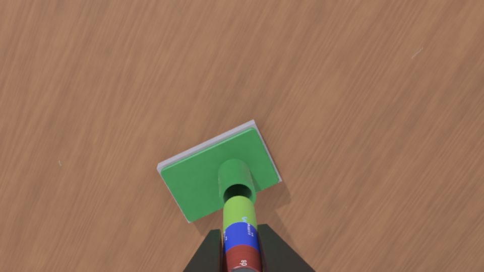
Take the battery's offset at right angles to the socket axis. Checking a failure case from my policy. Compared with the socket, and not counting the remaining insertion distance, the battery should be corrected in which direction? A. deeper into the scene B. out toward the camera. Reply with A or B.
A
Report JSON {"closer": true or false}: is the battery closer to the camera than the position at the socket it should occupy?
{"closer": true}
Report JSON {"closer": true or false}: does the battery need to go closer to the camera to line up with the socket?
{"closer": false}
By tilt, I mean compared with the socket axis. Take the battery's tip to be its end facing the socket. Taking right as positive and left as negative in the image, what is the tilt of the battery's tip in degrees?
3.1°
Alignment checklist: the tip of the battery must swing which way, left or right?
left
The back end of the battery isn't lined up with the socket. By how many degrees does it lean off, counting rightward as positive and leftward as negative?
-3.1°
